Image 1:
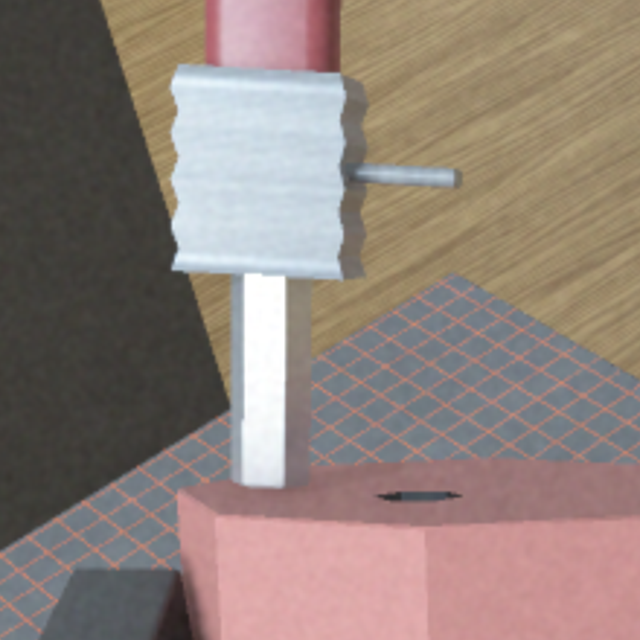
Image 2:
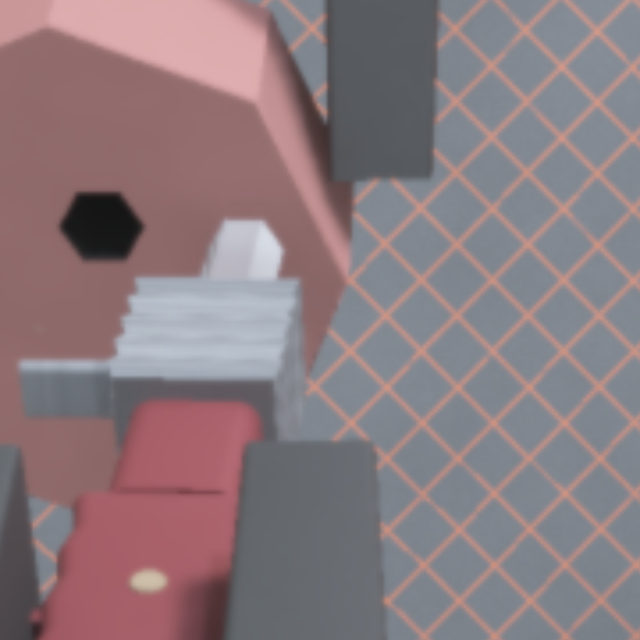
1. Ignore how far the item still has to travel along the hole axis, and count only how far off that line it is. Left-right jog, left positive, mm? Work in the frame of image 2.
10 mm
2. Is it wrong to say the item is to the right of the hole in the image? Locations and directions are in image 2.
No
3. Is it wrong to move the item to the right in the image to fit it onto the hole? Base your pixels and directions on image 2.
Yes
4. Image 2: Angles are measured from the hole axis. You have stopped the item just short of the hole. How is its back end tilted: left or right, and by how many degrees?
Left, 3°
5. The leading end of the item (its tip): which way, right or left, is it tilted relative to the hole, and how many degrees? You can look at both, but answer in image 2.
Right, 3°
